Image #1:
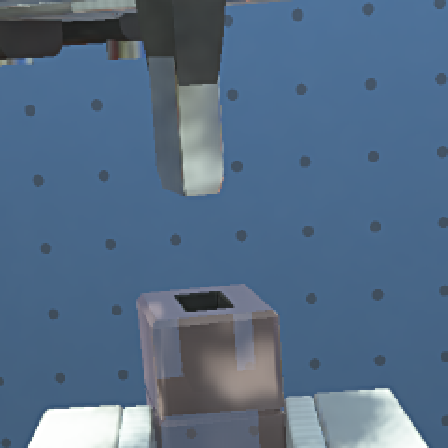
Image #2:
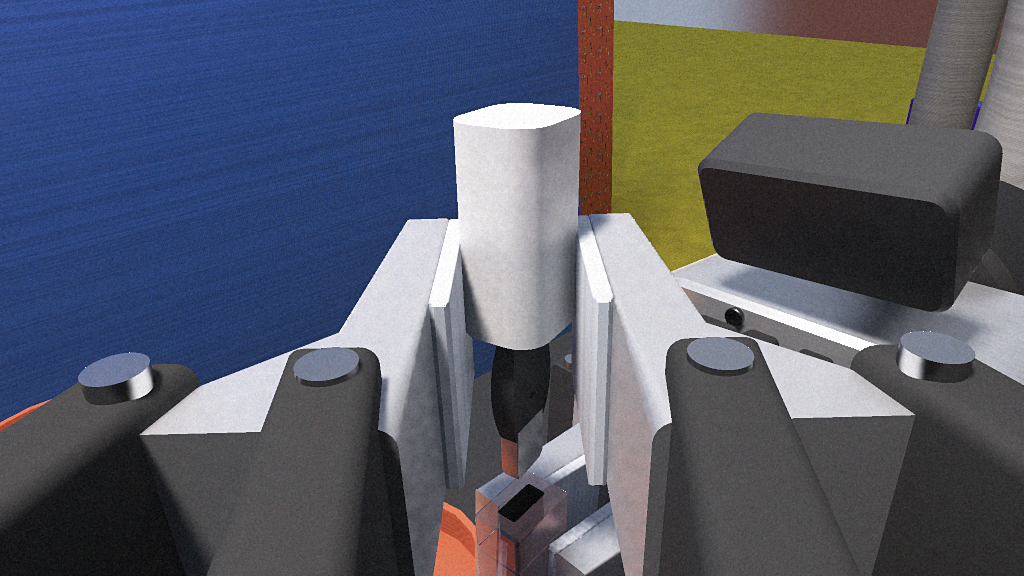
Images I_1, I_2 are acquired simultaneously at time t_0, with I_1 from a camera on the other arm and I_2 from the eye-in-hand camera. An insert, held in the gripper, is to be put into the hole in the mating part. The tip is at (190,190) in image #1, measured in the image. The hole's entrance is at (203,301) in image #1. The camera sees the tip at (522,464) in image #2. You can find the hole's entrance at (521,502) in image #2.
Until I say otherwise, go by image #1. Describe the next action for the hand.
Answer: Twist the insert 8 degrees clockwise, as seen from its rear end. Then guide it straight in.

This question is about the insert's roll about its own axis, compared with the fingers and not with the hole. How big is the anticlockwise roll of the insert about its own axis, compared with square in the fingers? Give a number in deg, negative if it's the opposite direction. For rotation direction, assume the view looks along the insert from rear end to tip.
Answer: -32

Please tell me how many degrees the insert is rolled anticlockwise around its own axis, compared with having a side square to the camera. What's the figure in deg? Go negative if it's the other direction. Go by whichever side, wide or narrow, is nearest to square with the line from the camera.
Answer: 15
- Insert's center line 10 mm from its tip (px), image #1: (180,23)
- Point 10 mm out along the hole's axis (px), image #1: (191,144)
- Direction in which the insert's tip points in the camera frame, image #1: [0.05, 0.92, 0.38]
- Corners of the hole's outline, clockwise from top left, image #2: (498,511), (528,484), (544,493), (514,521)
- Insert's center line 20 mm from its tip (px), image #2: (521,340)
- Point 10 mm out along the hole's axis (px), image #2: (519,448)
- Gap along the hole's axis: 7.2 mm
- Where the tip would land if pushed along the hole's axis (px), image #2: (523,502)
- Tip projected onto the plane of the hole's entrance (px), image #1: (199,301)

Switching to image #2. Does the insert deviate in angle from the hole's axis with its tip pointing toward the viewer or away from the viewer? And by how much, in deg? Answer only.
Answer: Toward, 2 degrees
